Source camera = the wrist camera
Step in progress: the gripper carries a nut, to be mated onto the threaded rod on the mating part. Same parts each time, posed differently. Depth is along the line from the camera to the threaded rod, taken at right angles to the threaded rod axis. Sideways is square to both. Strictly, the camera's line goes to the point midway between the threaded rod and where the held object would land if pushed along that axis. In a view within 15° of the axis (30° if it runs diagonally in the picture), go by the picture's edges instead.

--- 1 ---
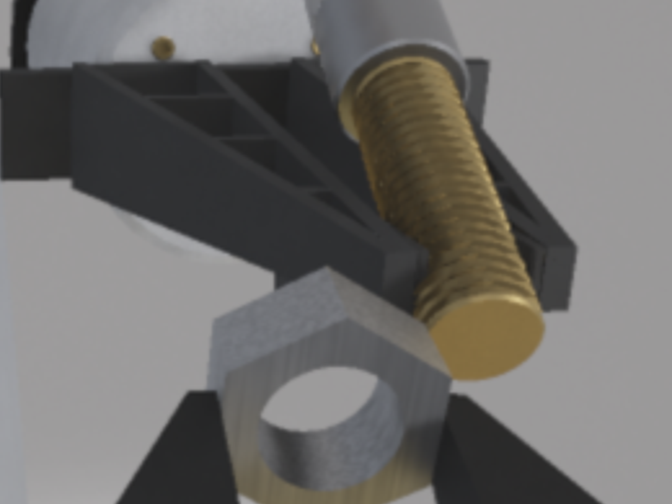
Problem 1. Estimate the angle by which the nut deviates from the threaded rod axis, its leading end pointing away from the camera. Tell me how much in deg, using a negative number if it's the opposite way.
+15
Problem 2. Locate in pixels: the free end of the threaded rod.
[482, 341]
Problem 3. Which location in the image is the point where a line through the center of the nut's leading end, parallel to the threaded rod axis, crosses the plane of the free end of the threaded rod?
[304, 343]

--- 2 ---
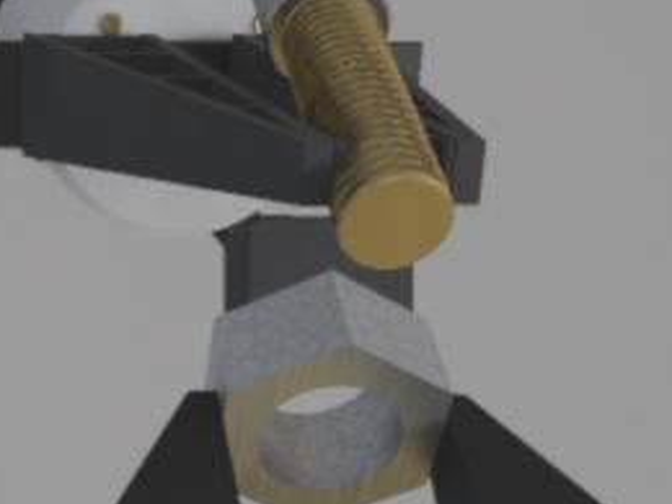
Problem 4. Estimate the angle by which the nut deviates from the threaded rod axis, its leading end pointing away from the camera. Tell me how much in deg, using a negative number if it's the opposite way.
0
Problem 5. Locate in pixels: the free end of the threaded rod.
[396, 224]
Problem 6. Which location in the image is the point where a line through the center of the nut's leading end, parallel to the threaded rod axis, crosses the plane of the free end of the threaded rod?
[284, 256]

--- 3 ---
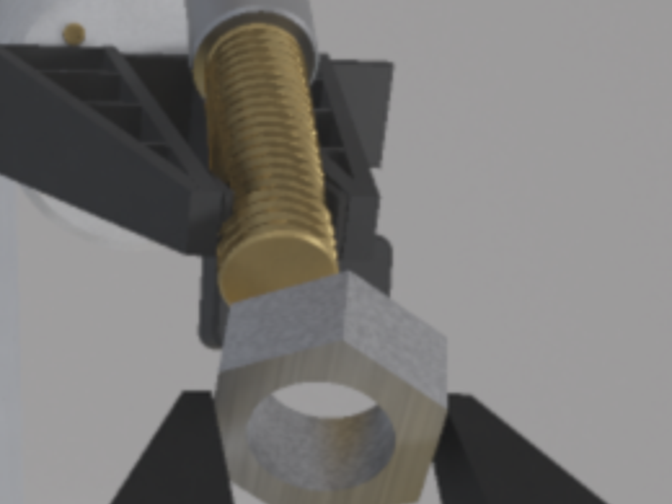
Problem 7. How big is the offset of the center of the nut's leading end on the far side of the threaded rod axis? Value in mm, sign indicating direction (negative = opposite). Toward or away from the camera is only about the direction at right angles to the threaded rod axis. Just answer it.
+3
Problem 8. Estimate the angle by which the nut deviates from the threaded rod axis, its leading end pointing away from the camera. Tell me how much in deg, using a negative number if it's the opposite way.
+5
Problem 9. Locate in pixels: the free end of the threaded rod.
[278, 280]
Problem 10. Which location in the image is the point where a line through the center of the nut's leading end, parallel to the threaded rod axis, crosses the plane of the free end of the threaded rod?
[316, 292]

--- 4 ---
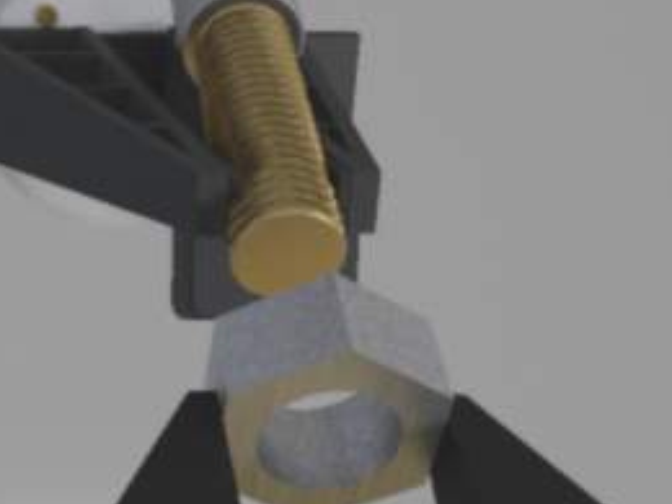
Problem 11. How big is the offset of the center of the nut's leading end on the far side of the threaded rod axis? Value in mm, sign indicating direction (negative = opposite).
0
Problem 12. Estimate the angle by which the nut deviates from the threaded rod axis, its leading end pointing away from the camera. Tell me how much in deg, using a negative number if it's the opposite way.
0
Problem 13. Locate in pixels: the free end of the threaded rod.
[288, 257]
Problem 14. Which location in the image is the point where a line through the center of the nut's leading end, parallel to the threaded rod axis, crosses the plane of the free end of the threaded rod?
[288, 257]

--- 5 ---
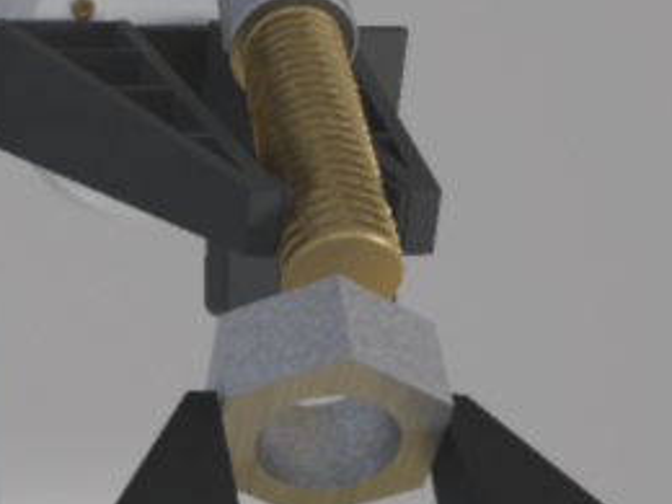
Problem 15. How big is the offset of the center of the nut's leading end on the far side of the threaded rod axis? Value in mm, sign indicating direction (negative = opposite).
+1
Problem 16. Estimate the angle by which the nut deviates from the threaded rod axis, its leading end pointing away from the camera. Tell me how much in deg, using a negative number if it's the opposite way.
-1
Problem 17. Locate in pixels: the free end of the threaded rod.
[343, 280]
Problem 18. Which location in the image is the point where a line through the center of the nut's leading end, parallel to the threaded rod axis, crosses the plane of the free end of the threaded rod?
[302, 294]

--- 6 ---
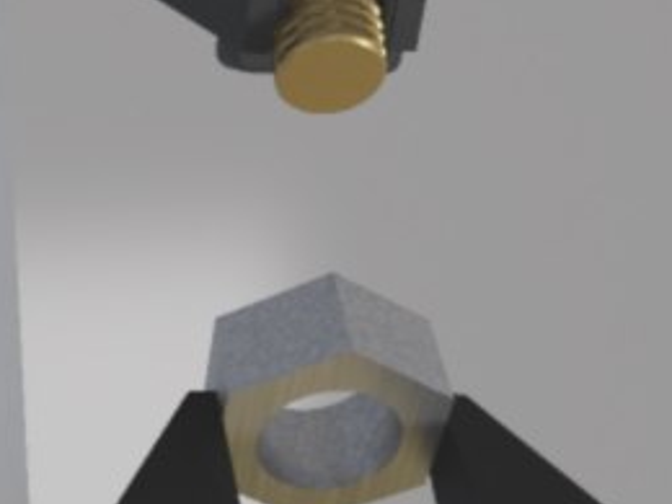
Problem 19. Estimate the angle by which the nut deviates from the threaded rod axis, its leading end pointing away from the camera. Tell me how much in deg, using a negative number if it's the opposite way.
+12
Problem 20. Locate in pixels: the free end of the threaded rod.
[330, 78]
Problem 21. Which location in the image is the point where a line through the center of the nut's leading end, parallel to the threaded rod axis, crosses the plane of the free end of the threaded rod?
[284, 82]

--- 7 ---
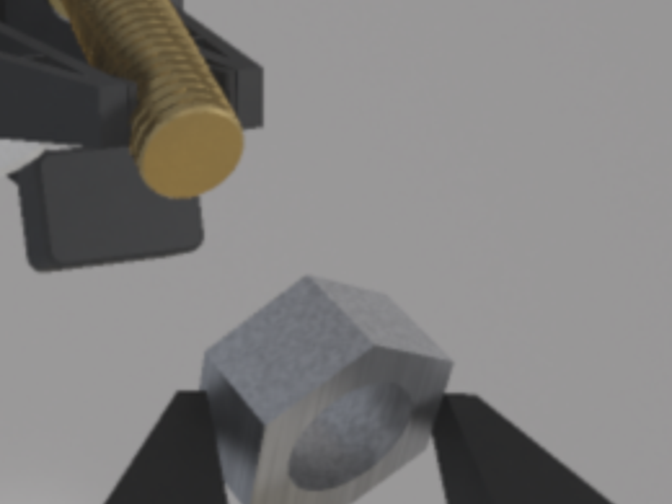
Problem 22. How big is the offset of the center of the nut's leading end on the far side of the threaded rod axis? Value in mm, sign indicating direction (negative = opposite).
+4
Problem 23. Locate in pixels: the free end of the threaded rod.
[192, 155]
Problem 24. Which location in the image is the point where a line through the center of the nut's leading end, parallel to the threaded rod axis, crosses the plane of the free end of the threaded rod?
[194, 180]

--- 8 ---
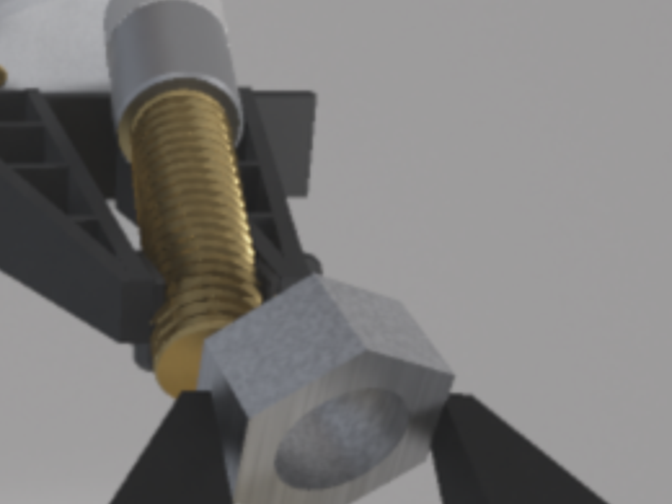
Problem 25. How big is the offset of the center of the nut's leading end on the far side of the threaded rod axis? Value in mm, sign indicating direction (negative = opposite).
-4
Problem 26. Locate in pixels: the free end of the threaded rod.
[213, 368]
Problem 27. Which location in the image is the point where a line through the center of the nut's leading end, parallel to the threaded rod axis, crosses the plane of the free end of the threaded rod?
[286, 331]
